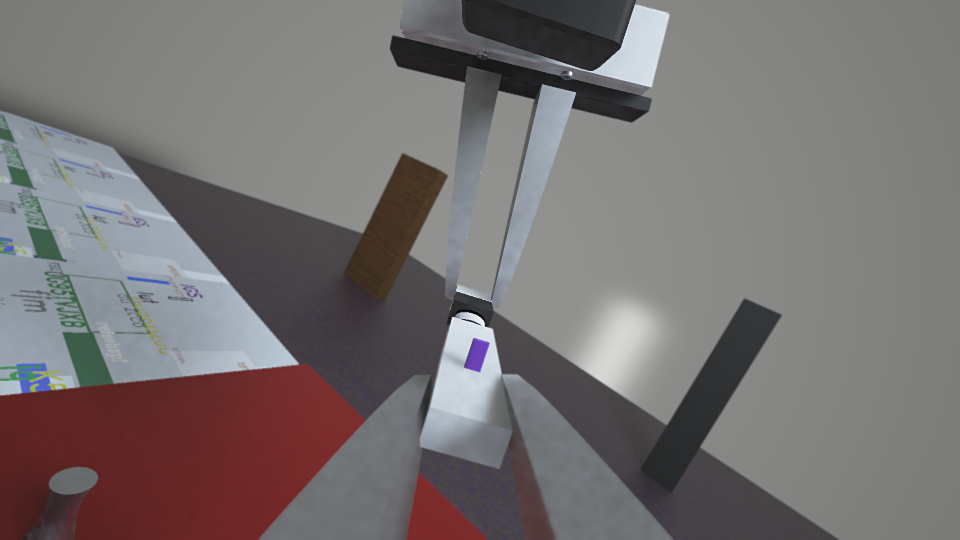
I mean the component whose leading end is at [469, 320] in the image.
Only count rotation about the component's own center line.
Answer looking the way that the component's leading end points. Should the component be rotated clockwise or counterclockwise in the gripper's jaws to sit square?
counterclockwise
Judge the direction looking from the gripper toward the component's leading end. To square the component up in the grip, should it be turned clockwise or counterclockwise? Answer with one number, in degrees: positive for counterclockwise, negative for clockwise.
17
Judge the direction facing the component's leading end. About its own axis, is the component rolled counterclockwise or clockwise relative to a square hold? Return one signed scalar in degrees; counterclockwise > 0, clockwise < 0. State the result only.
17
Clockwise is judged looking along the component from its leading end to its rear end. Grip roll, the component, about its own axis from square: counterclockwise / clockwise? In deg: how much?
counterclockwise, 17 degrees
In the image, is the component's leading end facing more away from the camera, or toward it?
away
